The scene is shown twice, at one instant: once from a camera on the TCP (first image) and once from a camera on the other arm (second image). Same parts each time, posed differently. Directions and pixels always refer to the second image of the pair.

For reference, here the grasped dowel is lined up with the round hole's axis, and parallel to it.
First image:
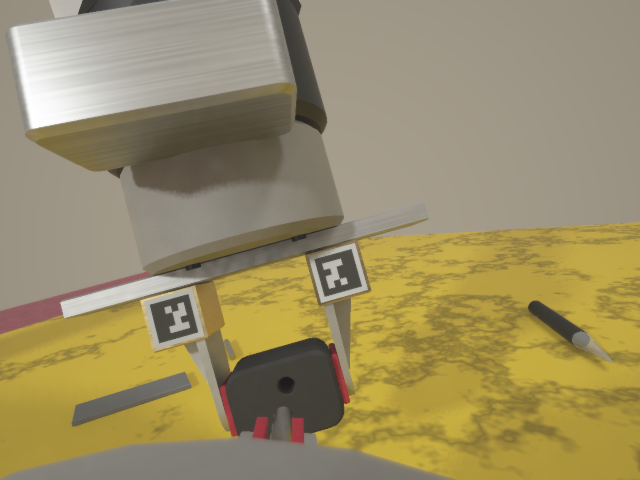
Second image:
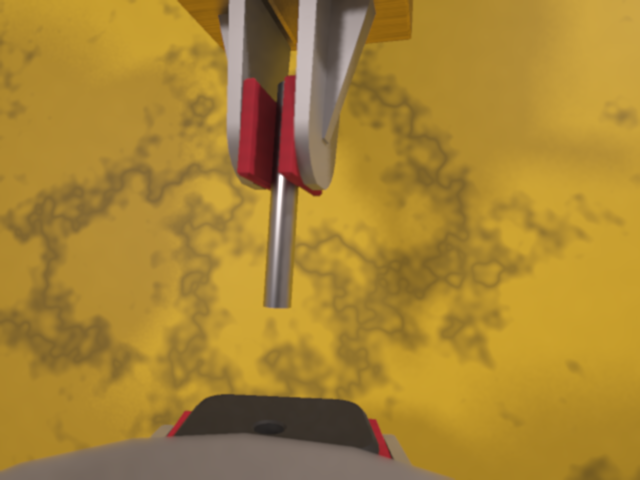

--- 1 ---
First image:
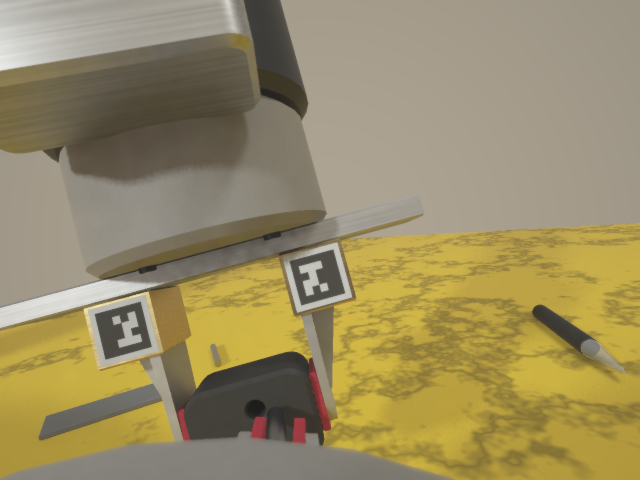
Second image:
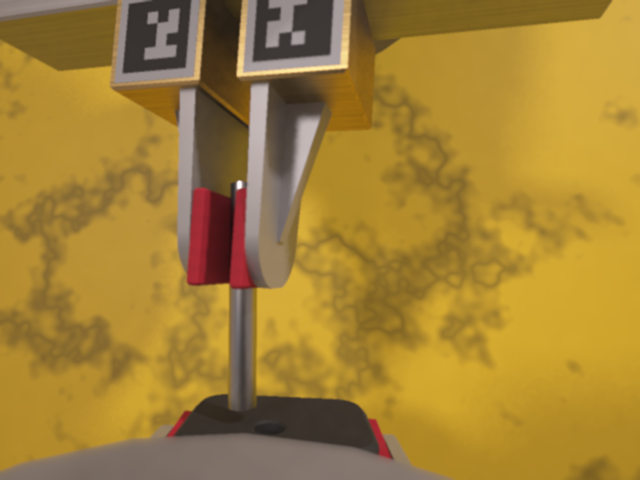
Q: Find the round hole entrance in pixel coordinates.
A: (269, 426)
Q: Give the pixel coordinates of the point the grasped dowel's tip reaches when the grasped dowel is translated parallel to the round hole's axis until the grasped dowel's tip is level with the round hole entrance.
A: (241, 421)
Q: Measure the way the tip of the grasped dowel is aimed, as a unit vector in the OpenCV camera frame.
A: [0.01, 1.00, -0.08]
